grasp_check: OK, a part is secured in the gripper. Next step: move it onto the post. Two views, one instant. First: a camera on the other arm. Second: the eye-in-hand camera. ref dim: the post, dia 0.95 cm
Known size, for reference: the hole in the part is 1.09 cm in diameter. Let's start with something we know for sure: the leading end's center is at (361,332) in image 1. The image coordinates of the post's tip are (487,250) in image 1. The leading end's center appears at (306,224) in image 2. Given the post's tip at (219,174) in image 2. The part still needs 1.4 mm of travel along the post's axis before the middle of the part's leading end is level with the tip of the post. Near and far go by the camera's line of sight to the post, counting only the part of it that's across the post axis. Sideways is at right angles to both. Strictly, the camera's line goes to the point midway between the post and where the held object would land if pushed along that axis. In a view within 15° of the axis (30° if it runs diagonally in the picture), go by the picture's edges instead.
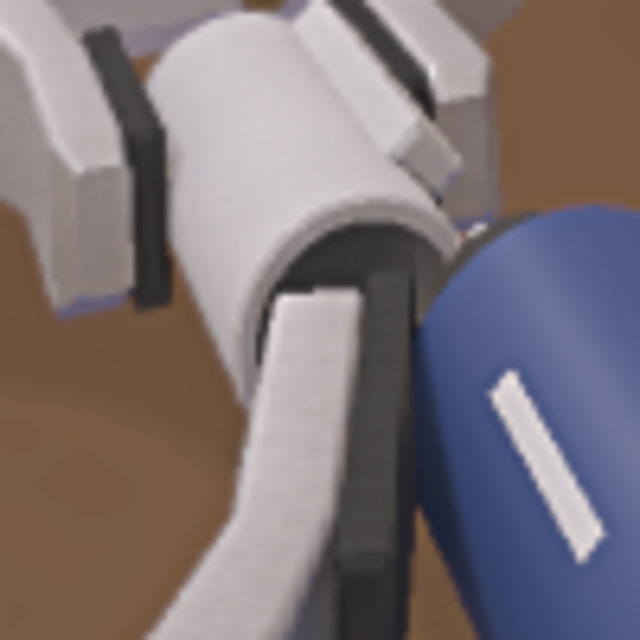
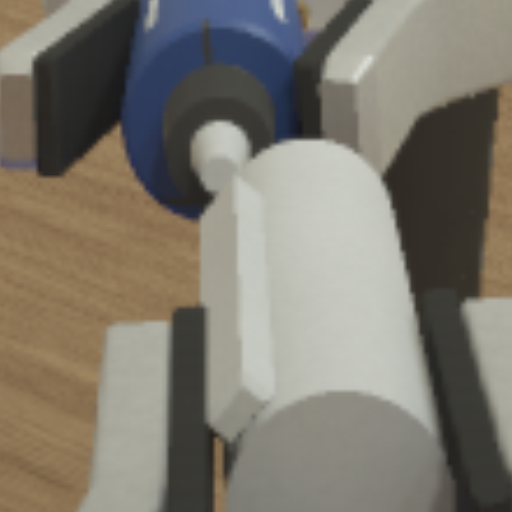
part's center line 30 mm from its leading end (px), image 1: (248,139)
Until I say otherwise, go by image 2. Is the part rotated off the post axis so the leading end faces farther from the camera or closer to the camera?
closer
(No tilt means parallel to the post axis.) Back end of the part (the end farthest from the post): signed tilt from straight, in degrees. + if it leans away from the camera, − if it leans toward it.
6°
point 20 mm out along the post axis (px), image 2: (221,279)
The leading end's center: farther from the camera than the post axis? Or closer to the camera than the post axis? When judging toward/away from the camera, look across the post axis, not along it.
farther
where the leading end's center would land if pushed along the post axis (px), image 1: (367,346)
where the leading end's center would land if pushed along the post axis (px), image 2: (305,217)
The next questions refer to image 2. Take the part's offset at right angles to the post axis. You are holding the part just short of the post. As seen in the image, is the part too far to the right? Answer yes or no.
Yes
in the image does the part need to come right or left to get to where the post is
left
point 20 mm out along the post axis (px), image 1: (390,89)
